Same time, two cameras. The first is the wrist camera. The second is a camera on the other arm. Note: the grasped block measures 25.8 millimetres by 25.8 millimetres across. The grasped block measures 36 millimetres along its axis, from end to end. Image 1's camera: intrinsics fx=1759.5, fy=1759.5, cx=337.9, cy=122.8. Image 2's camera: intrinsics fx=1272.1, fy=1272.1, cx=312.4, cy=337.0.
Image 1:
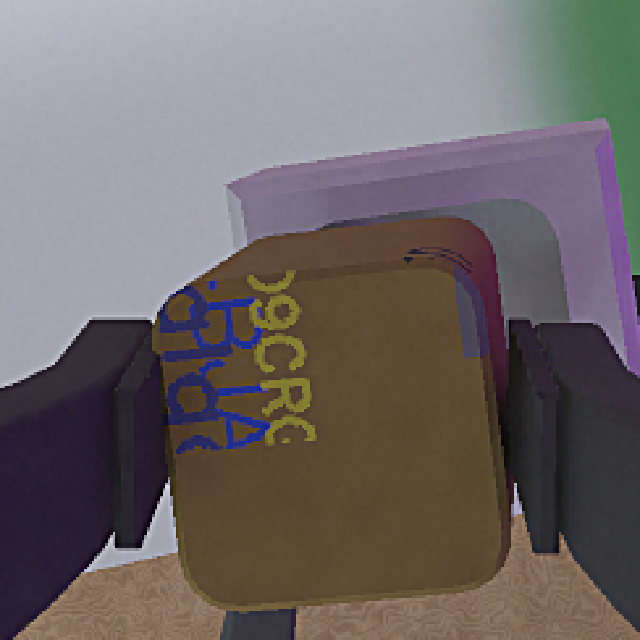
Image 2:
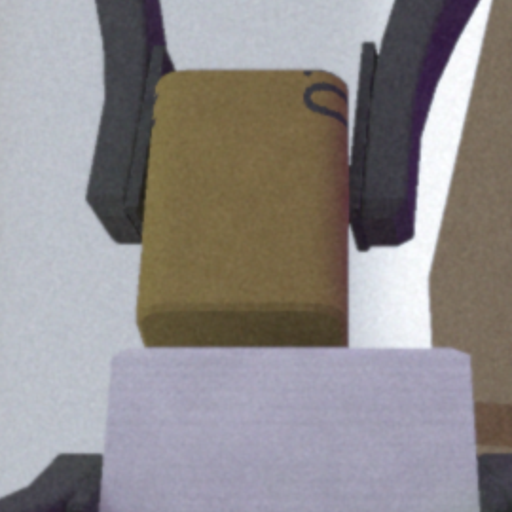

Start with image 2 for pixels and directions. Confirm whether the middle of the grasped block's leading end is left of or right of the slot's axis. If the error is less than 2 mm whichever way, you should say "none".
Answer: Left

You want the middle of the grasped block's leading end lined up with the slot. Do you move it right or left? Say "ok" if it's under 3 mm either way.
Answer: Right

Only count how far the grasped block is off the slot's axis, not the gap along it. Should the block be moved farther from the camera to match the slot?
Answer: No

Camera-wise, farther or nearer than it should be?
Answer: Farther

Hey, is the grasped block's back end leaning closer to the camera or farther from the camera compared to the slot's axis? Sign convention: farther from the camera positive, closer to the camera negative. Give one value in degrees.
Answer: 0.0

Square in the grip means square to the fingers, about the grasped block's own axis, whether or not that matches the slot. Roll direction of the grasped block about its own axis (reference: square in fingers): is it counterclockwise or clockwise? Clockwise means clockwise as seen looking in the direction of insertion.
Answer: Counterclockwise

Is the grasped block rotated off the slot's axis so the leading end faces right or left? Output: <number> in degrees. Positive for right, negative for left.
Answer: -0.9

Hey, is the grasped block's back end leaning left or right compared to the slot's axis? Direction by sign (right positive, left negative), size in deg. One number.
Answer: 0.9

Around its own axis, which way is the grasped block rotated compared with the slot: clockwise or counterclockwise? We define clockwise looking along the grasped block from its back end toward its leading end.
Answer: Clockwise

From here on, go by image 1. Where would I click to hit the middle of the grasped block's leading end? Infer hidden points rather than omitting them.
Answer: (373, 358)

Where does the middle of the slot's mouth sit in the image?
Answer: (436, 343)

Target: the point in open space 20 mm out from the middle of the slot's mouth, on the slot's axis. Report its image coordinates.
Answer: (420, 380)

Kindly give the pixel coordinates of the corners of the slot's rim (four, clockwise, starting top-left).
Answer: (284, 229), (550, 191), (591, 459), (325, 491)

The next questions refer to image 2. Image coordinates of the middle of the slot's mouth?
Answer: (289, 408)

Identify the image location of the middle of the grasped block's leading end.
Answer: (246, 356)

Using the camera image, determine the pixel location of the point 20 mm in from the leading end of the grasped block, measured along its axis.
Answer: (252, 222)

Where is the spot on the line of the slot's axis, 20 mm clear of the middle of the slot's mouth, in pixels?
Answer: (291, 268)

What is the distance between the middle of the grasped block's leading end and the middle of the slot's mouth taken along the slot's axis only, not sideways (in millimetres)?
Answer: 7.4

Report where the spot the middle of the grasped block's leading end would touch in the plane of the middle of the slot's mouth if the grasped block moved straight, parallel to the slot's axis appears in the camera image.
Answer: (244, 410)

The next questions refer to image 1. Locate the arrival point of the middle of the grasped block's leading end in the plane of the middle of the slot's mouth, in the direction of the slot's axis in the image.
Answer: (381, 345)
